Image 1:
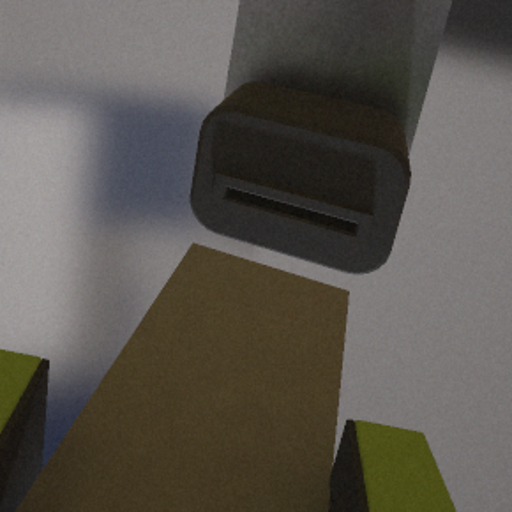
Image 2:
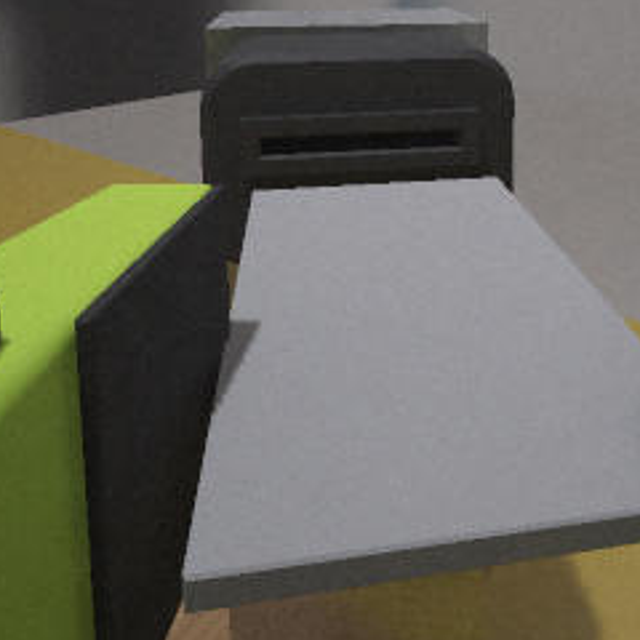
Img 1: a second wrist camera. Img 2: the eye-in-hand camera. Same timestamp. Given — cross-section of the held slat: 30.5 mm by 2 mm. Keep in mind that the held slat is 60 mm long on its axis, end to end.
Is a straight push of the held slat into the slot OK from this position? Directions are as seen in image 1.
Yes. It's lined up and straight, so slide it straight in.

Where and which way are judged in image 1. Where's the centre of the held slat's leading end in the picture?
[267, 269]

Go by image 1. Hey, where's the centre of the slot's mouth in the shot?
[288, 210]

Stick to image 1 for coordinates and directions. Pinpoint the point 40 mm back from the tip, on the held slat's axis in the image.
[197, 462]

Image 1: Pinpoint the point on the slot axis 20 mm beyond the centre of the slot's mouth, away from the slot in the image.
[271, 256]

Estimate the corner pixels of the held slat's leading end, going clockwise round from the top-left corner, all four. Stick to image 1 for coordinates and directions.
[193, 242], [349, 290], [347, 299], [191, 250]

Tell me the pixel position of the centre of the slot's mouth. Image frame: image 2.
[363, 143]

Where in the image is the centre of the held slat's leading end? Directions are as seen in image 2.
[378, 191]

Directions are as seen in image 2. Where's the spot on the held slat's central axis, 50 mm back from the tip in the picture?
[458, 427]

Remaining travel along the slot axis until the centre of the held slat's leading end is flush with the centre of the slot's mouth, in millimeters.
25 mm

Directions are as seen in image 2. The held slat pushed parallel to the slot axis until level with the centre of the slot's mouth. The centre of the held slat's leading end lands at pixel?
[362, 143]

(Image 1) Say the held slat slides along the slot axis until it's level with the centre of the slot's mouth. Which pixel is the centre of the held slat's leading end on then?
[289, 210]
